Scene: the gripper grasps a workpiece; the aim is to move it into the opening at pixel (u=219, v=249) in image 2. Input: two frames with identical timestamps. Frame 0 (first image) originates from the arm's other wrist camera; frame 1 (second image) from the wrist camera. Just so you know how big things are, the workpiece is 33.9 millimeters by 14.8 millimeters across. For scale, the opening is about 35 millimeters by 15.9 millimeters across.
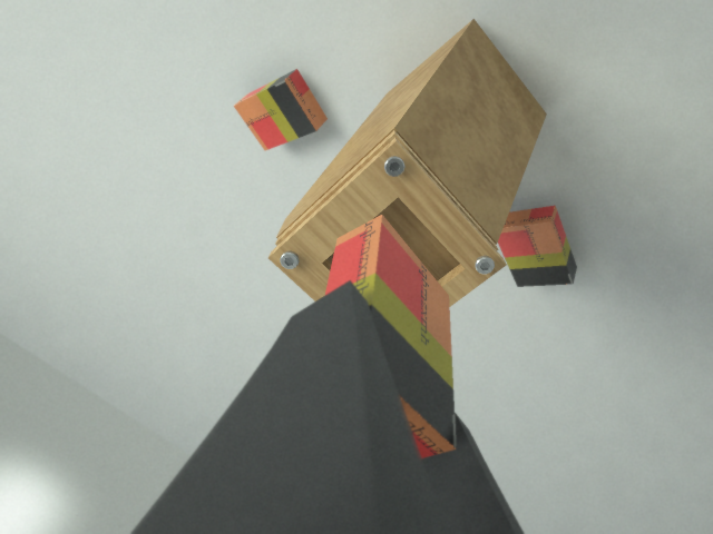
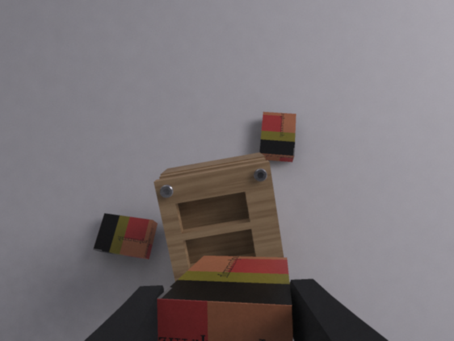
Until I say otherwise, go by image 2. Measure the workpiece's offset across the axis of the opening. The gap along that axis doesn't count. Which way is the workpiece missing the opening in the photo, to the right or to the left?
It's missing it to the right.
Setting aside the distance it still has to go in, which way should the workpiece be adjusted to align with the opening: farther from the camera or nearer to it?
Farther
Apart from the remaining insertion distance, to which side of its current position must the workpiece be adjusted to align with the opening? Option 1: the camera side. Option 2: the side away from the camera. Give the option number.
2
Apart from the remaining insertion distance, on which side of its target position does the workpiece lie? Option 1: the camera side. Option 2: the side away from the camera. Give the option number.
1
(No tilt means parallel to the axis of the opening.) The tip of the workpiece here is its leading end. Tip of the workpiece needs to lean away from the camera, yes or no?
No
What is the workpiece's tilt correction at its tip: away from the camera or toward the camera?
The tip needs 12.9° toward the camera.
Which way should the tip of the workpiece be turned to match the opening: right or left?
Left
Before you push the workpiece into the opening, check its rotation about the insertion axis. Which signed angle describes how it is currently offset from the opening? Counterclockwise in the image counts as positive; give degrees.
-7.8°
